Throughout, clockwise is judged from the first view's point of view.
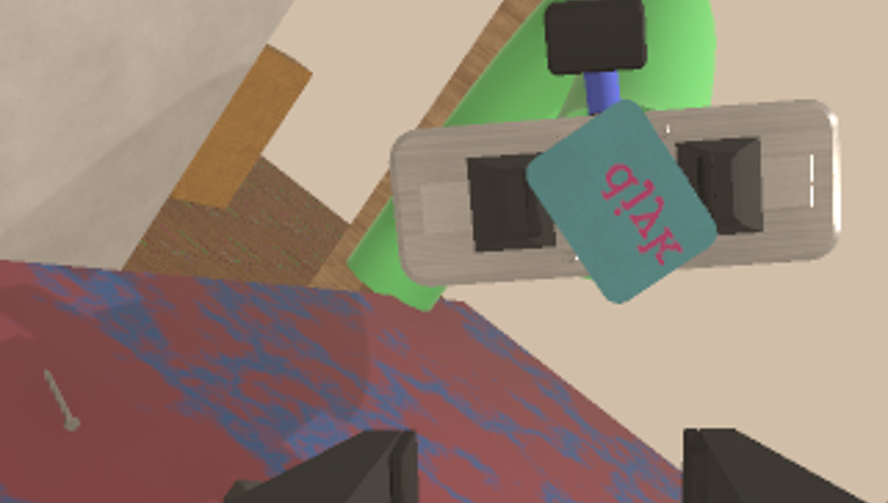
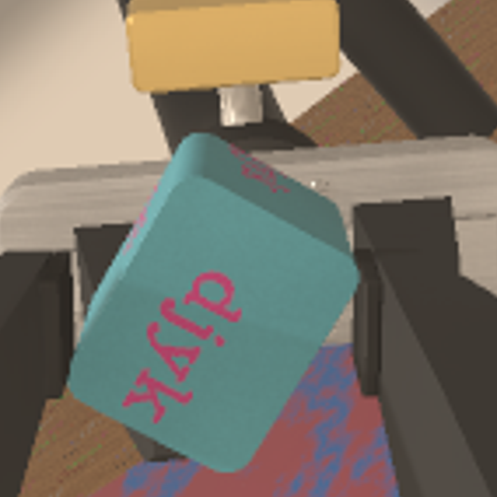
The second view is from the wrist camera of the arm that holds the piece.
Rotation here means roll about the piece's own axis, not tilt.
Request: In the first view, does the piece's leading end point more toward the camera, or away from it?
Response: Toward
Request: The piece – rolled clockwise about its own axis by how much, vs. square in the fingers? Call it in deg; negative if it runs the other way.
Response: -30
